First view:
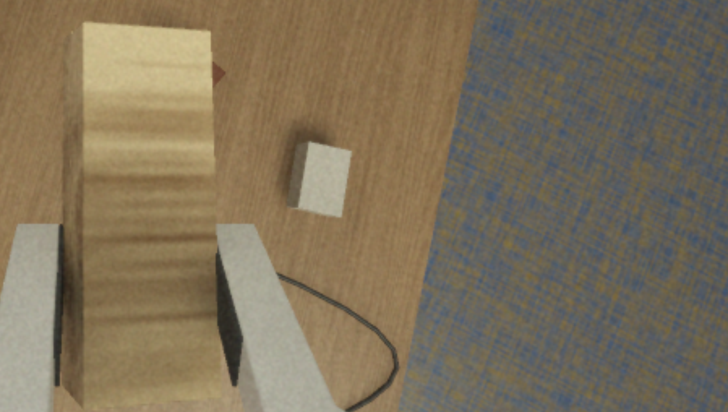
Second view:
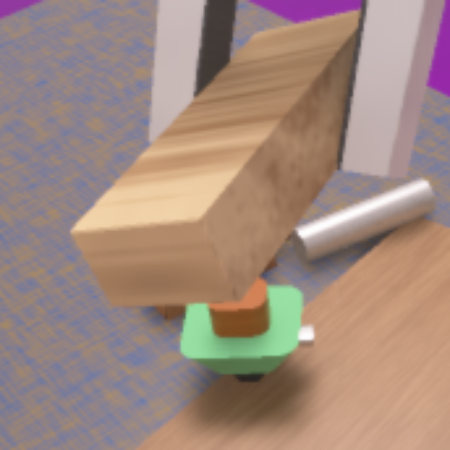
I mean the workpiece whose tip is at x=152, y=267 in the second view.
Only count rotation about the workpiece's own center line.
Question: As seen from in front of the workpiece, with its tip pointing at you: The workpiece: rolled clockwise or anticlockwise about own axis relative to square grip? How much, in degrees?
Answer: anticlockwise, 16 degrees
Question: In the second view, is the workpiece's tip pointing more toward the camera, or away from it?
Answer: toward
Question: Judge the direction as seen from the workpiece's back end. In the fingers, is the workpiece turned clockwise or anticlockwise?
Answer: clockwise
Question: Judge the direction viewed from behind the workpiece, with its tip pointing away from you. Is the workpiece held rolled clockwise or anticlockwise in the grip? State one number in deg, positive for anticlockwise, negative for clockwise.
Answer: -16
